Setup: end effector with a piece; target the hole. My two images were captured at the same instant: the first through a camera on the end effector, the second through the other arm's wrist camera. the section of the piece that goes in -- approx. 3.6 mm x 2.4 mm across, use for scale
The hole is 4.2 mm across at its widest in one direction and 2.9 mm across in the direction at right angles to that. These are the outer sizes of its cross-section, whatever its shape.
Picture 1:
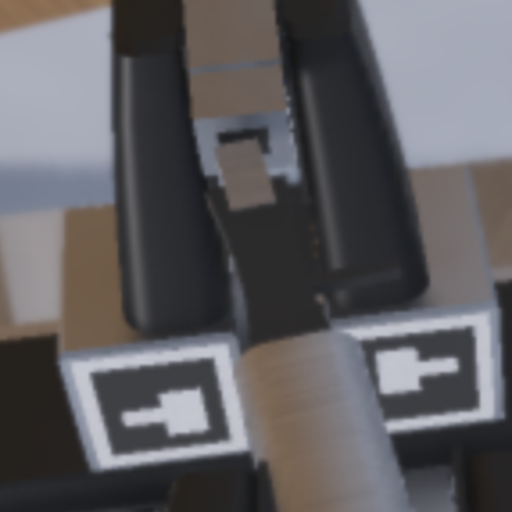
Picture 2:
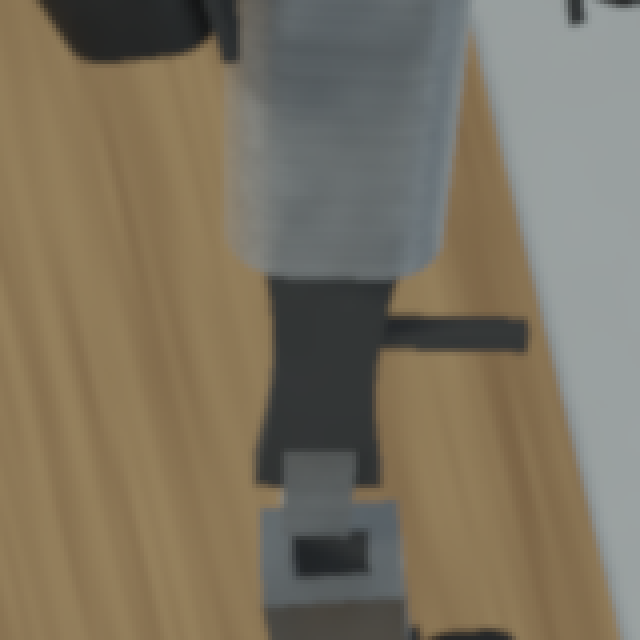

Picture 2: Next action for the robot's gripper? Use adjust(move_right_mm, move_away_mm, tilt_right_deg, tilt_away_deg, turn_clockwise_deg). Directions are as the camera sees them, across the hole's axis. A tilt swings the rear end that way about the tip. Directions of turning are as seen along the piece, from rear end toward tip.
adjust(0.6, -1.0, -7, 1, 0)
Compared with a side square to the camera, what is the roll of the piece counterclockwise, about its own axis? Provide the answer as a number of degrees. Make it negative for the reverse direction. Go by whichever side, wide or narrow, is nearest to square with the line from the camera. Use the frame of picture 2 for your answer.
5
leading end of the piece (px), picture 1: [237, 152]
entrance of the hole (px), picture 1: [244, 143]
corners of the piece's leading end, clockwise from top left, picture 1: [213, 146], [257, 137], [260, 158], [217, 167]
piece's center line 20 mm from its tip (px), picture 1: [287, 329]
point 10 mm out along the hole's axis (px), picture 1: [253, 229]
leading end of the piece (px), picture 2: [314, 519]
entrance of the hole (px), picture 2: [330, 552]
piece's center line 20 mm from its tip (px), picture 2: [330, 278]
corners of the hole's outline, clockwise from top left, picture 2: [292, 533], [367, 528], [369, 572], [293, 577]
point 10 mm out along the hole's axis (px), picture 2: [313, 445]
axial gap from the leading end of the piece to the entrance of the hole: 2 mm
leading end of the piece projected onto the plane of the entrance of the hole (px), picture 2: [318, 539]
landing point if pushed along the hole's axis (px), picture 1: [235, 136]
